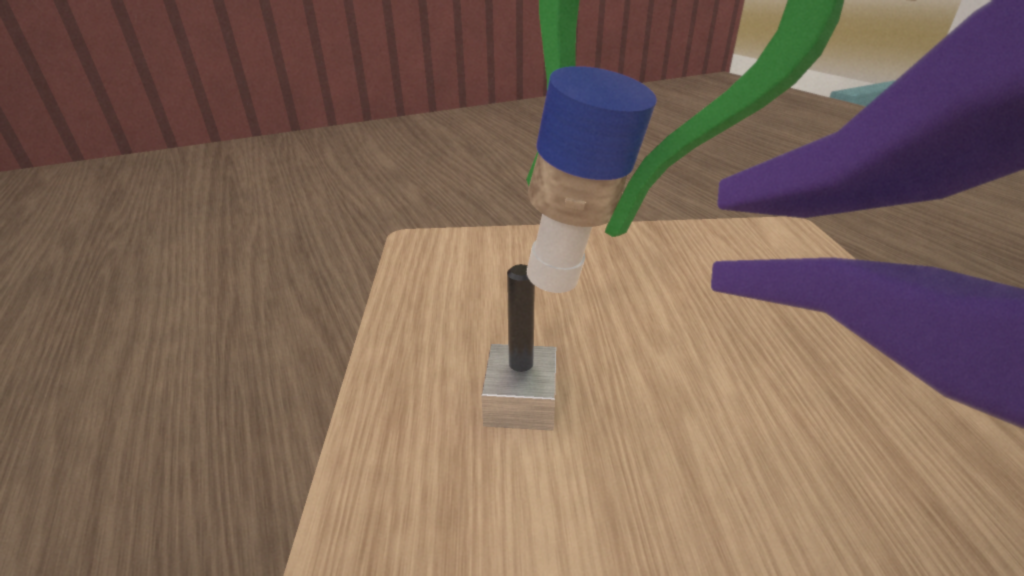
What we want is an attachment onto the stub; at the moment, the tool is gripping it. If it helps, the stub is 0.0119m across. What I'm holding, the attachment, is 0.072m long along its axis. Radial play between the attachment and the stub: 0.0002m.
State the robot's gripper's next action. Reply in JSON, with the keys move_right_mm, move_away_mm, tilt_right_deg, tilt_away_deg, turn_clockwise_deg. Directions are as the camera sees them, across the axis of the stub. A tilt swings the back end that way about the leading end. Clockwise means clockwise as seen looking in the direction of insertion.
{"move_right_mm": -12.5, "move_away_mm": 16.7, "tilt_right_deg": -10, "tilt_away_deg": 8, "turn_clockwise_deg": 0}
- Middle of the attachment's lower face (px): (552, 275)
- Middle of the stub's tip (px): (521, 269)
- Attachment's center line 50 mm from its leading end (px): (584, 157)
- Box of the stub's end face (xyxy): [510, 264, 531, 275]
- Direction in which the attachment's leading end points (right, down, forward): [-0.16, 0.74, 0.66]
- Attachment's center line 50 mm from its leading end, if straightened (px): (557, 146)
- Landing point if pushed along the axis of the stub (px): (551, 293)
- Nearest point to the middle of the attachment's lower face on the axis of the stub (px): (521, 252)
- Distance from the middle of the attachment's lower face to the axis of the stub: 20.8 mm
